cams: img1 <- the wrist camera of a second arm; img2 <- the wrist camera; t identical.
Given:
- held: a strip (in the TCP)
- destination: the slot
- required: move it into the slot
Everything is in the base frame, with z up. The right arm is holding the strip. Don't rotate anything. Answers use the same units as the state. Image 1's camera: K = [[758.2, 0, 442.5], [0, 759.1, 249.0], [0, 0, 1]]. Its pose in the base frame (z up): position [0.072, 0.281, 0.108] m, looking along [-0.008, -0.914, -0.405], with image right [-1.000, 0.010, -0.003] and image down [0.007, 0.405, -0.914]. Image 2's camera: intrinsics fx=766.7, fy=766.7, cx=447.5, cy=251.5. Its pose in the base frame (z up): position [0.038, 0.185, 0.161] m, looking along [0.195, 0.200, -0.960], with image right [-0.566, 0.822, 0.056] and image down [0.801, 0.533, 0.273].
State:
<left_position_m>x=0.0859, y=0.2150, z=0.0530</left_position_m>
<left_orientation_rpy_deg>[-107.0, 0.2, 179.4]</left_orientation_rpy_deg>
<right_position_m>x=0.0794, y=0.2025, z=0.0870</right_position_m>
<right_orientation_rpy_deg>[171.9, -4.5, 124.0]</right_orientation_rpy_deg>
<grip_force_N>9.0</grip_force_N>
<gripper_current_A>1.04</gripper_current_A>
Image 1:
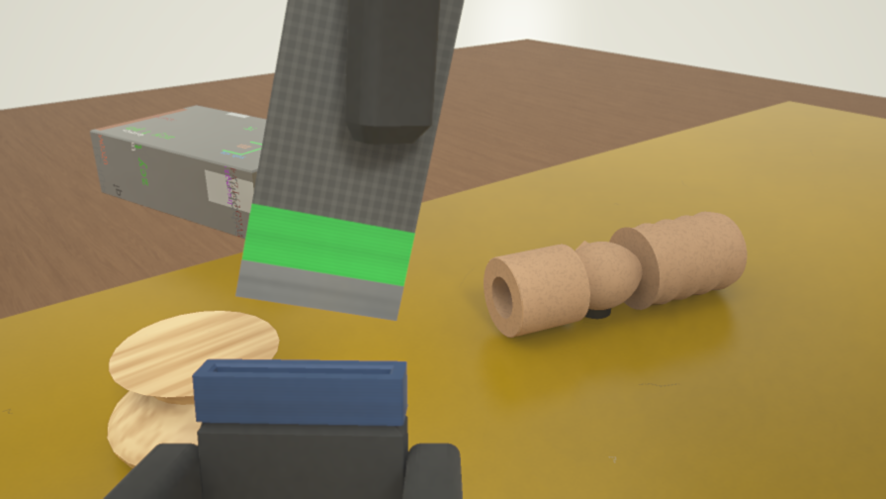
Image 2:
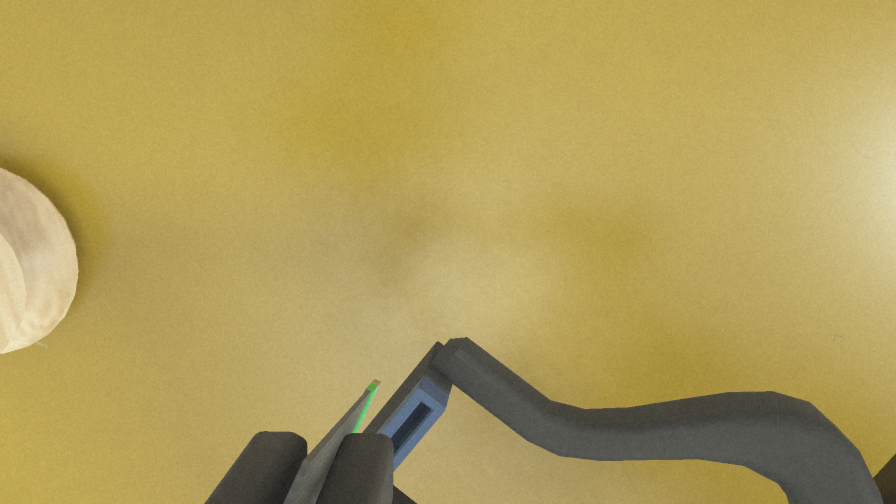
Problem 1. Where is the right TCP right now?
x=0.0794, y=0.2025, z=0.0870

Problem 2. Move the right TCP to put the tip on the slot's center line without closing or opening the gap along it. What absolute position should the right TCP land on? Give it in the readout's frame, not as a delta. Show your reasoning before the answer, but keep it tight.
Now at x=0.0794, y=0.2025, z=0.0870
Move by x=0.0011, y=0.0054, z=0.0010
x: 0.0794 + 0.0011 = 0.0805
y: 0.2025 + 0.0054 = 0.2079
z: 0.0870 + 0.0010 = 0.0880
Final answer: x=0.0805, y=0.2079, z=0.0880
